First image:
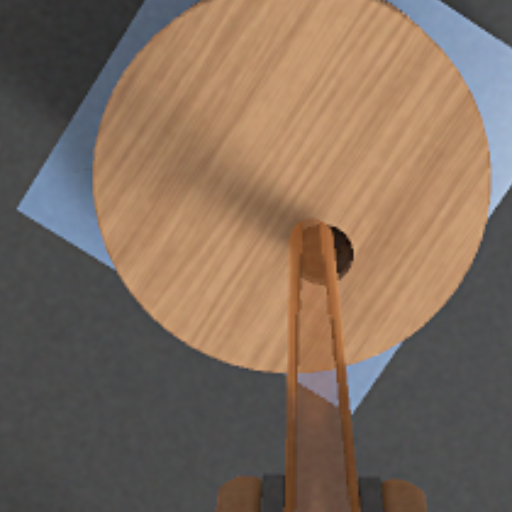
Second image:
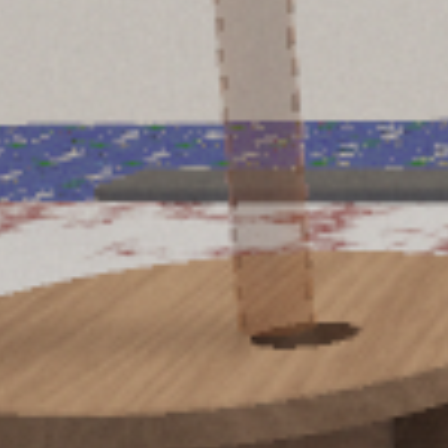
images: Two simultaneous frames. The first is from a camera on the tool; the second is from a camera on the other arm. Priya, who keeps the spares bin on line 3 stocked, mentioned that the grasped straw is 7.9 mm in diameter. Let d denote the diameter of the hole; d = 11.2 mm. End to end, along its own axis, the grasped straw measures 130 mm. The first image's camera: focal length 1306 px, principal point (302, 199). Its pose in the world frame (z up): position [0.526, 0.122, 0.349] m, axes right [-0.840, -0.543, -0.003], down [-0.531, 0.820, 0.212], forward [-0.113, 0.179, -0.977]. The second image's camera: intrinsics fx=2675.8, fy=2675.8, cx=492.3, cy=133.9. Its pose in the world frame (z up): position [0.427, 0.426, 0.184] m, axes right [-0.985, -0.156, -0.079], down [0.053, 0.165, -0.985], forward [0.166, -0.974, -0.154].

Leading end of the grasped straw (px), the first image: (311, 239)
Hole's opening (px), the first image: (322, 254)
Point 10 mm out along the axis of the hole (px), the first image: (323, 269)
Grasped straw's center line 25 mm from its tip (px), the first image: (313, 284)
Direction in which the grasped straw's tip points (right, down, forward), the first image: [0.00, -0.25, 0.97]
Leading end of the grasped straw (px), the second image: (277, 326)
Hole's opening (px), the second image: (305, 335)
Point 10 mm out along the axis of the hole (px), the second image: (296, 238)
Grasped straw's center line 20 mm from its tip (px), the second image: (262, 133)
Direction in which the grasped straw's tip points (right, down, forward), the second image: [0.06, 0.98, 0.19]
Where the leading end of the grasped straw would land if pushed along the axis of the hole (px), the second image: (277, 333)
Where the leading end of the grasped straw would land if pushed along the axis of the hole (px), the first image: (311, 239)

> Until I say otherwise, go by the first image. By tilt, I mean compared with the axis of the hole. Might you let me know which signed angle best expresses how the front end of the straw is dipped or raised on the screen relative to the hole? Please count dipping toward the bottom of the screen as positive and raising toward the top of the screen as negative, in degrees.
-2°

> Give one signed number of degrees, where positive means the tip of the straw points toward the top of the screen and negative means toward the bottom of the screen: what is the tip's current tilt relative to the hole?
2

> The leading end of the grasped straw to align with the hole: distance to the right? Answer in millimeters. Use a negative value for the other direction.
2.0

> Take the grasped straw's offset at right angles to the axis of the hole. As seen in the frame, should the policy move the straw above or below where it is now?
Below

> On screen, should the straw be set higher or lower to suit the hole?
lower

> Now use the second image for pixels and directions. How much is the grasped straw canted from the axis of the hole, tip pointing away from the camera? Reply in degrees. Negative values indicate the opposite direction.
2

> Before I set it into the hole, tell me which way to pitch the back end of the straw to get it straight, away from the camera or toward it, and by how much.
Away from the camera by 2°
